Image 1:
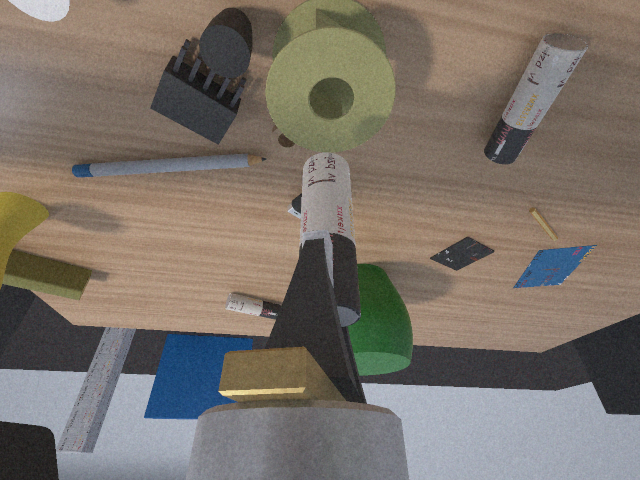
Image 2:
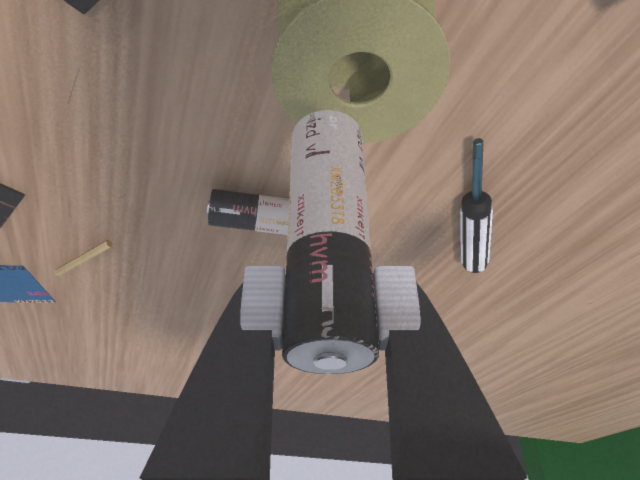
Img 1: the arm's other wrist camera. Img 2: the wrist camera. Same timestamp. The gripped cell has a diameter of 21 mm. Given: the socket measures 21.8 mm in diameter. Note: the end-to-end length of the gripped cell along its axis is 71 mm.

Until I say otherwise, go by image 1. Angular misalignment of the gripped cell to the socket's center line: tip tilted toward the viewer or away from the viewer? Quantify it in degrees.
0°
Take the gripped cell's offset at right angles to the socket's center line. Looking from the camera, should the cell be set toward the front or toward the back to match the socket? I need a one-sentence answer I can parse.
It should be set toward the front.
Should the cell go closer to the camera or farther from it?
Closer
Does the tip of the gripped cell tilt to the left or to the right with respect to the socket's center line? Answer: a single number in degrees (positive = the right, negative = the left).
0
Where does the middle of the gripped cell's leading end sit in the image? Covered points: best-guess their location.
(326, 170)
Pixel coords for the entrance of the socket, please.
(331, 100)
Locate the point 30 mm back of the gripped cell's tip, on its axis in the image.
(327, 221)
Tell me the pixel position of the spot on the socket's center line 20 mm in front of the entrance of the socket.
(332, 125)
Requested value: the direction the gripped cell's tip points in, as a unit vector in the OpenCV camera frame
[0.00, -0.81, 0.59]
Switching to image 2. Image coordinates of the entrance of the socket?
(359, 81)
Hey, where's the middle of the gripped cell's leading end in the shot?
(327, 137)
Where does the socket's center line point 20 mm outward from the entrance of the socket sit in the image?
(362, 118)
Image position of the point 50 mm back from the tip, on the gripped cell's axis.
(329, 278)
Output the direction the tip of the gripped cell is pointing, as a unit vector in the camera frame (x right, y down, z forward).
[0.00, -0.81, 0.59]
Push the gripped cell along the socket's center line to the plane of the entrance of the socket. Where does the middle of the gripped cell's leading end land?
(326, 67)
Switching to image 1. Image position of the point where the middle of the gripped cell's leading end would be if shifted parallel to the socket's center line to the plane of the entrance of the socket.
(325, 124)
